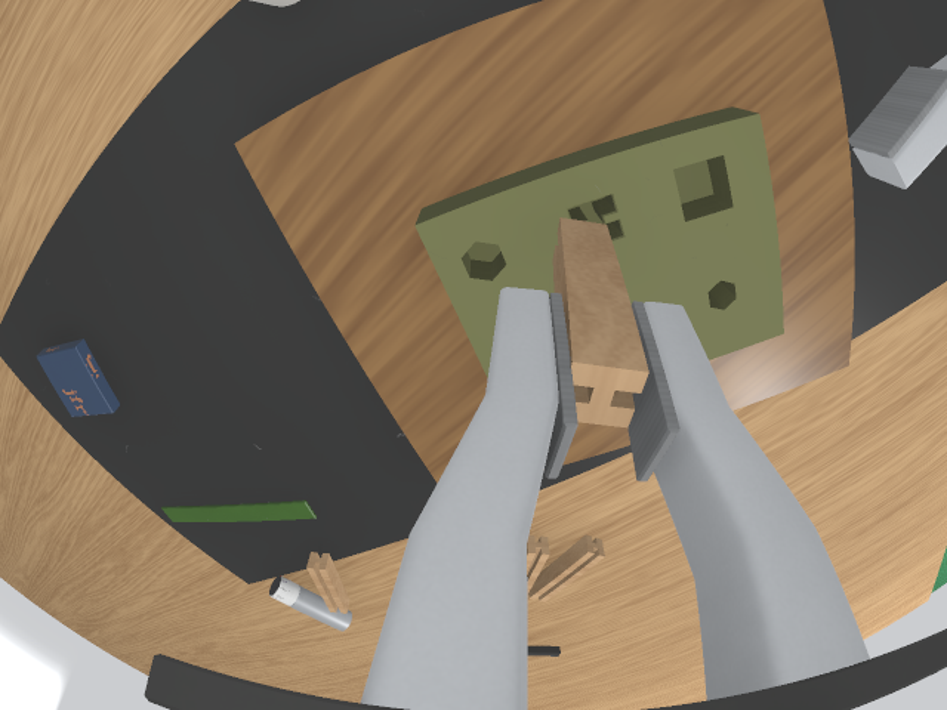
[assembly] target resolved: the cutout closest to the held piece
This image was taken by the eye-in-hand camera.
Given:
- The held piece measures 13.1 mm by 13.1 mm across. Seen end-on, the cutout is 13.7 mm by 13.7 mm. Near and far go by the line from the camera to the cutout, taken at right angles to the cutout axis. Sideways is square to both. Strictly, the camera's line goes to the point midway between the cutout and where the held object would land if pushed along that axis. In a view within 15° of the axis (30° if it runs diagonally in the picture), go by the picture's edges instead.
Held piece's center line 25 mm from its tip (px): (586, 285)
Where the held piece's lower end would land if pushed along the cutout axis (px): (572, 230)
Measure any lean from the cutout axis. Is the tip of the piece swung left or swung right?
It's swung right.
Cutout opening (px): (596, 222)
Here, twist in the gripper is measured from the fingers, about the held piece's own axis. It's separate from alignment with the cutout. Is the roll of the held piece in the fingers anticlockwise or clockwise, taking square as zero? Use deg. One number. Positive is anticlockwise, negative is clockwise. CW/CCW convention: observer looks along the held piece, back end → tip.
0
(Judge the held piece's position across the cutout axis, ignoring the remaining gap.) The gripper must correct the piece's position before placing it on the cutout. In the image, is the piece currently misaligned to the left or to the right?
To the left
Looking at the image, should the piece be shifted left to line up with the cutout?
No
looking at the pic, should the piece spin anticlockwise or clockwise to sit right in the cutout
anticlockwise
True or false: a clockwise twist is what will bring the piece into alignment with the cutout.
False
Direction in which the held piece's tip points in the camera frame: [0.12, -0.60, 0.79]
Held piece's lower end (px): (579, 242)
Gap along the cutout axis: 10.7 mm
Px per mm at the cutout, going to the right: 3.3
